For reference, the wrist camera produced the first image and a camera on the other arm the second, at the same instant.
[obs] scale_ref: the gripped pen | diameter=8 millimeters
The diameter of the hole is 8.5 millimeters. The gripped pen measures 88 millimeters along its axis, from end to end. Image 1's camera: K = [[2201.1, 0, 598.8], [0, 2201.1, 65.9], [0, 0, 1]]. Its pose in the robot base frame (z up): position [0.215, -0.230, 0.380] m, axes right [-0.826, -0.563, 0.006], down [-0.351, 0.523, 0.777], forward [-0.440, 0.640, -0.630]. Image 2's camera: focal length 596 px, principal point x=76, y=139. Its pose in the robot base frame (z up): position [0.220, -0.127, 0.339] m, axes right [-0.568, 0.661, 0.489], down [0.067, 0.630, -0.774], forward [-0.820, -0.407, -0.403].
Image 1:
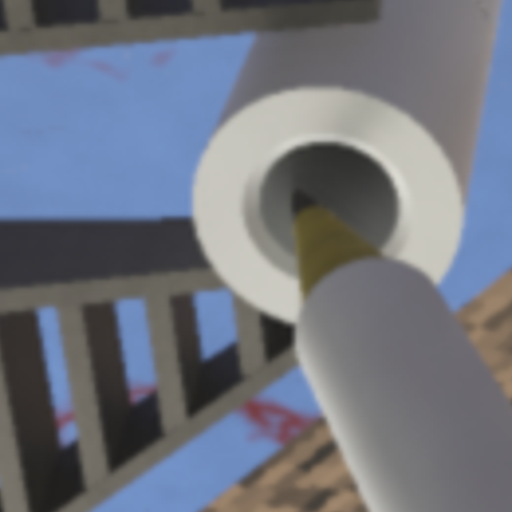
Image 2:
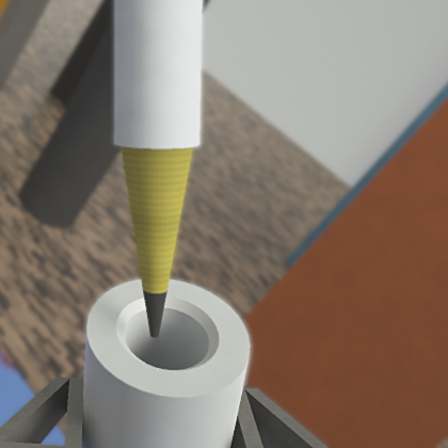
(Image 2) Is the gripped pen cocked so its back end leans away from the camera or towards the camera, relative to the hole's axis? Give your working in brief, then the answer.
If it were straight, the gripped pen would be seen about 46° from end-on
It's seen about 66° from end-on
Its back end leans 66 - 46 = 20° away from the camera, so its leading end points towards the camera
Answer: Away
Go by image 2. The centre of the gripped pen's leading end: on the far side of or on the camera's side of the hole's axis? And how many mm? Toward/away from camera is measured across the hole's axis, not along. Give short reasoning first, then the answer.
Image 2: leading end at x=154, y=335, hole at x=167, y=330
Image 1: leading end at x=297, y=195, hole at x=327, y=211
Let g be the gap along the axis, d the offset away from image 2's camera, and s the offset to the right in image 2
s ≈ -1.2 mm
In image 2 it looks -0.7 mm out along the axis: 0.73 g + 0.68 d + 0.01 s = -0.7
In image 1 it looks -1.9 mm across the axis (right is positive): 0.98 d + 0.2 s = -1.9
Solving: g = 0.6 mm, d = -1.7 mm
Answer: Camera's side, 1.7 mm
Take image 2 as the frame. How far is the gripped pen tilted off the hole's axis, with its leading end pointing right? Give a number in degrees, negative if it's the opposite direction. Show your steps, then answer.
Leading end at x=154, y=335
20 mm back along its center line: x=156, y=129
If it were straight, that would be at x=175, y=152
The difference has a component of 23.4 px left
At about 11.51 px/mm, that's 23.4 / 11.51 = 2.0 mm
Its back end leans asin(2.0 / 20) = 6° that way, so its leading end points right
Answer: +6
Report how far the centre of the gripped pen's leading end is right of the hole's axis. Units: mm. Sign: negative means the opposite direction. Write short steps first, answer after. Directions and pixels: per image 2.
Leading end at x=154, y=335, hole at x=167, y=330
Gap along the axis ≈ 0.7 mm
Pushed straight in, it lands at x=153, y=340
Its miss has a component of 12.0 px left
Scale that way ≈ 10.34 px/mm
Offset = 12.0 / 10.34 = 1.2 mm
Answer: -1.2
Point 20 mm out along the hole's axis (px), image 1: x=273, y=389
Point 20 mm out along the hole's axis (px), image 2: x=189, y=152
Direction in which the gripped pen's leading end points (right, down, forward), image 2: [0.00, 1.00, 0.10]
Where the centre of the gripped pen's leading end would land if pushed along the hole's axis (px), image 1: x=299, y=190
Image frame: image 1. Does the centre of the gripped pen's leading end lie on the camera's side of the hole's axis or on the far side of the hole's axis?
Camera's side
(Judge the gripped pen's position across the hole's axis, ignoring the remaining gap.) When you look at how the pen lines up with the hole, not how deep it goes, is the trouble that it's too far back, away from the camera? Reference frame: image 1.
No
